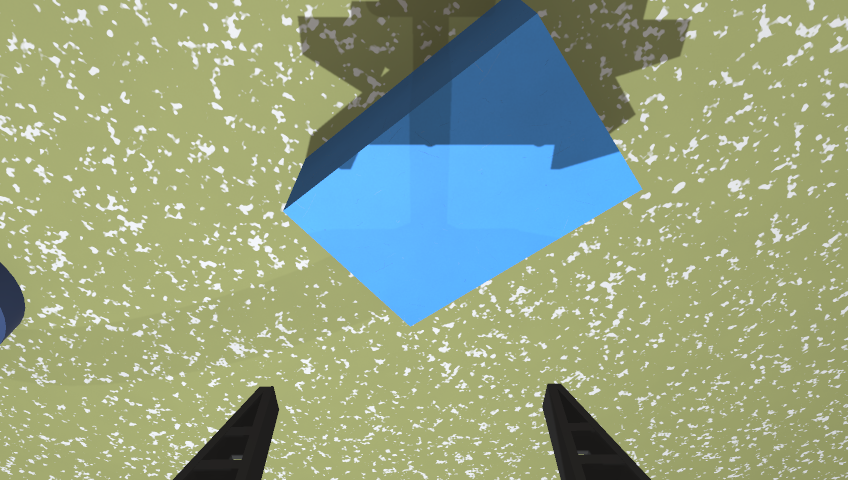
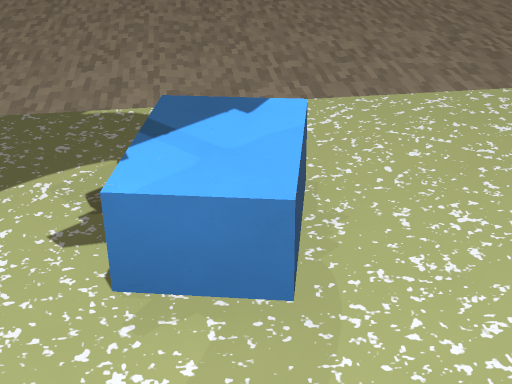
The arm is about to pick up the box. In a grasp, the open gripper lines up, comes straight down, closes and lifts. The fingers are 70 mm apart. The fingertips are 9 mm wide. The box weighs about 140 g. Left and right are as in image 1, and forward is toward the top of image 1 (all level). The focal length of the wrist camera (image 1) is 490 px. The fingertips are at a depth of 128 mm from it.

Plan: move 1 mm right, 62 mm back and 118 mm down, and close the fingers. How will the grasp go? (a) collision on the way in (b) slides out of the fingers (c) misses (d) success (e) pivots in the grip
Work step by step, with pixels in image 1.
Open fingertips: (349, 291) and (480, 290)
Their height above the table: 28 mm
Way in: clear.
The fingers overlap it by 24 mm from their tips.
They meet a corner or a slope.
That's too steep for friction to hold.
Answer: b

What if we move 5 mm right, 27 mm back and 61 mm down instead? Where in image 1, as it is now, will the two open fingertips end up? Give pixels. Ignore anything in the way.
(335, 313) and (512, 312)

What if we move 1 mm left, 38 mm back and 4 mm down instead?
(298, 469) and (523, 465)

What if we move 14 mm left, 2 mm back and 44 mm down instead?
(266, 293) and (473, 291)

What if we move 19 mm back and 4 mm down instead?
(290, 431) and (532, 428)
